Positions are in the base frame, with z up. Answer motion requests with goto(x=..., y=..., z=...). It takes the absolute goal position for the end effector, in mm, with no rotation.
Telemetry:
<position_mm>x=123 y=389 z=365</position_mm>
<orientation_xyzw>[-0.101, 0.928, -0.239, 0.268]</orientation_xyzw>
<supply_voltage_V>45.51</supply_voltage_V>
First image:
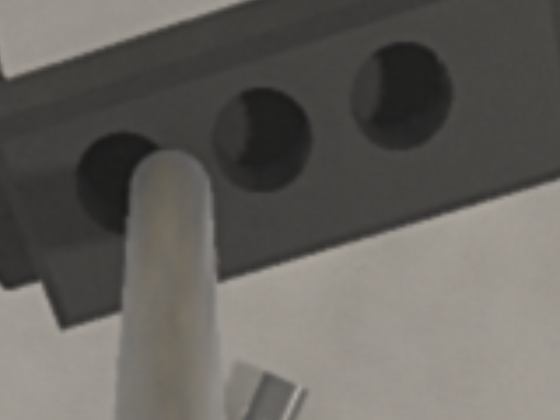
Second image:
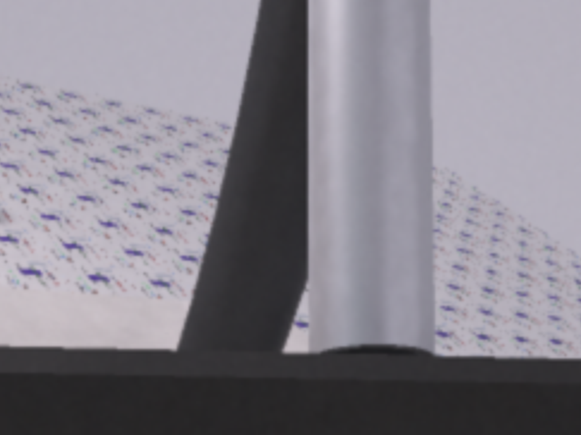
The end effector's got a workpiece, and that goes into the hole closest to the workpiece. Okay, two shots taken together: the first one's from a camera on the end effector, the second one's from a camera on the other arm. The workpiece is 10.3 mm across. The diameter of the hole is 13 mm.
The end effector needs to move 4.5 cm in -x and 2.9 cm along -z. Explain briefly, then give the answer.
Now at x=123 y=389 z=365
Move by x=-45 y=0 z=-29
x: 123 - 45 = 78
y: 389 + 0 = 389
z: 365 - 29 = 336
Final answer: goto(x=78, y=389, z=336)
